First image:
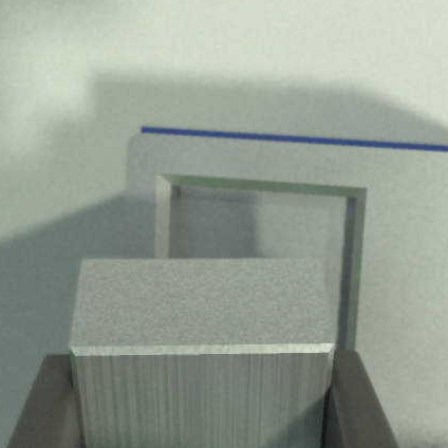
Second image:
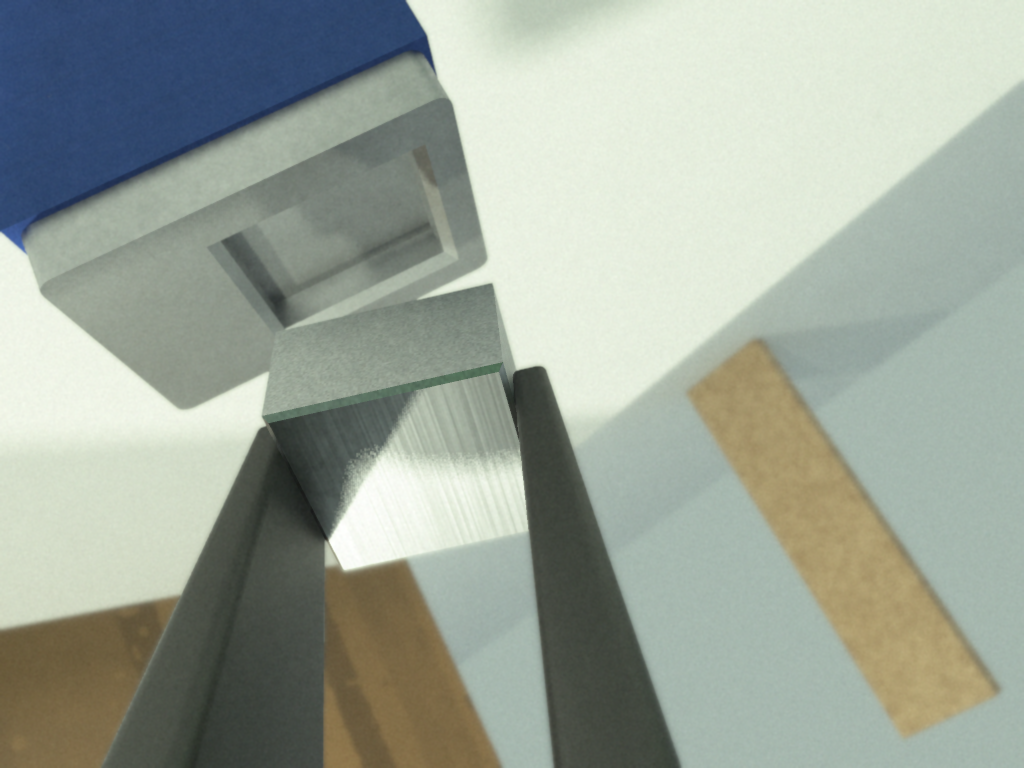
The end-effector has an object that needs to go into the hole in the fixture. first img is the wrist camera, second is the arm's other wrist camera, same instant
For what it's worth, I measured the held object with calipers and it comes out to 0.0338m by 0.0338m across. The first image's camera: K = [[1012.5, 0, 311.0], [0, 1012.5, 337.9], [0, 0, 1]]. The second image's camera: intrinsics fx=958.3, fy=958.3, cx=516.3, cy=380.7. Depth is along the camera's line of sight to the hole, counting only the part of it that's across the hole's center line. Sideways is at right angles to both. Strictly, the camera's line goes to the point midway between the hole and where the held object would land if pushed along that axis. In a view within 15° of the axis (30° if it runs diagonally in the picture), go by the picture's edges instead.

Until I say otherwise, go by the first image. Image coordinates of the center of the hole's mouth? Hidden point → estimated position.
(254, 287)
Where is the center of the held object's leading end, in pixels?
(203, 346)
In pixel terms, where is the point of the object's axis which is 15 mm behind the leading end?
(204, 413)
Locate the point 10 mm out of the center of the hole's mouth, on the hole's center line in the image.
(240, 293)
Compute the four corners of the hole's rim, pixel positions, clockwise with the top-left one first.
(167, 184), (355, 198), (341, 389), (160, 370)
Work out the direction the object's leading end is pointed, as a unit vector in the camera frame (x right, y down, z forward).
[-0.09, -0.63, 0.77]
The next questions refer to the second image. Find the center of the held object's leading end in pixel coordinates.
(414, 387)
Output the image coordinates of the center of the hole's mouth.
(347, 254)
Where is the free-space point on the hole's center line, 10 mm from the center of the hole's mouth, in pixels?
(369, 297)
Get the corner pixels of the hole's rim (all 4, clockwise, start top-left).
(222, 248), (416, 156), (448, 259), (288, 337)
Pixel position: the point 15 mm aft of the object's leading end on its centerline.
(415, 450)
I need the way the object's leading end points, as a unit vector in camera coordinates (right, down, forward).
[-0.09, -0.63, 0.77]
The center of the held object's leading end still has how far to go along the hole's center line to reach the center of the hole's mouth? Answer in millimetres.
31.7 mm
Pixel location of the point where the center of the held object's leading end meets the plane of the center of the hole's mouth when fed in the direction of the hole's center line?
(339, 238)
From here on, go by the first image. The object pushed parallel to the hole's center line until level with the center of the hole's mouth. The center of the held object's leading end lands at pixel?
(252, 316)
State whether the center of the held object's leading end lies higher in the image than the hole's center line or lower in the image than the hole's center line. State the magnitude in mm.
4.5 mm lower
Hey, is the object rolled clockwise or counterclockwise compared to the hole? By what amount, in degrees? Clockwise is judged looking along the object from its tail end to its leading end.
1.0° clockwise
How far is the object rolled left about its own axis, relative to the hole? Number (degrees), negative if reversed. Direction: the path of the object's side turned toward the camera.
-1.0
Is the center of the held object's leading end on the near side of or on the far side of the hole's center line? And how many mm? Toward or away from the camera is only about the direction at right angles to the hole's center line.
3.0 mm to the far side
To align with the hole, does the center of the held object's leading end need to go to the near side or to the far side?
Near side
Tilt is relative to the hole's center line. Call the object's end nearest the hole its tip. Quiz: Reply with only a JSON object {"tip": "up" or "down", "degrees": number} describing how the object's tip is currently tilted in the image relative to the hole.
{"tip": "up", "degrees": 33.2}
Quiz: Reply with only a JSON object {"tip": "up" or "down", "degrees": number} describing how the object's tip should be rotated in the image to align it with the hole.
{"tip": "down", "degrees": 33.2}
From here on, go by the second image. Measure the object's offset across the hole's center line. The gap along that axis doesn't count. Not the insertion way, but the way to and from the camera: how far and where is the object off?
5.5 mm too close to the camera
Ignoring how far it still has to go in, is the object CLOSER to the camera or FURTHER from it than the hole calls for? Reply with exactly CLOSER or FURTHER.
CLOSER
